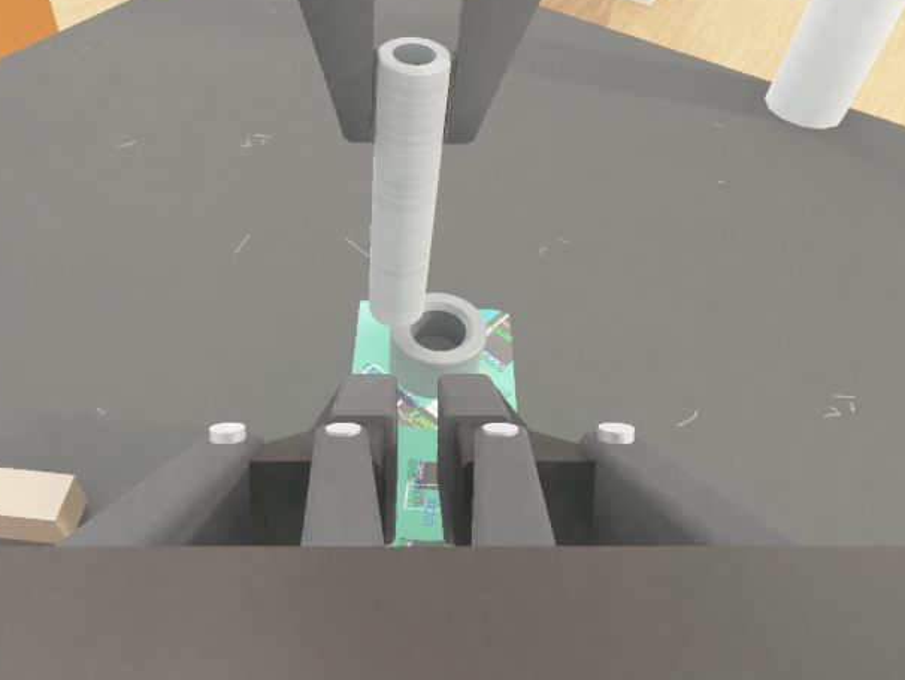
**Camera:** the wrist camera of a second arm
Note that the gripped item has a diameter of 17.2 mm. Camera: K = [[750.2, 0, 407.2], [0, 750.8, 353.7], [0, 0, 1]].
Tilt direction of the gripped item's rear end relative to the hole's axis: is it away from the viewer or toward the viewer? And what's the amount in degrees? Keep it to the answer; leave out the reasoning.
0°
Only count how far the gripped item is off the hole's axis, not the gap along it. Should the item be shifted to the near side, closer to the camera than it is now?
No
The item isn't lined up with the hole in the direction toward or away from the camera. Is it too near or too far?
Too near
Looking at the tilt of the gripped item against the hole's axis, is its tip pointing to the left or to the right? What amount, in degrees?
0°
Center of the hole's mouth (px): (439, 326)
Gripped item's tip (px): (396, 307)
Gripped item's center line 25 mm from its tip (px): (400, 246)
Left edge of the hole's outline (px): (410, 323)
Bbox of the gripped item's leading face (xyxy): [368, 288, 423, 327]
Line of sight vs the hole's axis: 43°
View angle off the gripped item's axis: 45°
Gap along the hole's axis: 9.0 mm
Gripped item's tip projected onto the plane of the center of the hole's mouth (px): (394, 326)
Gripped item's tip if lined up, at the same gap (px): (441, 306)
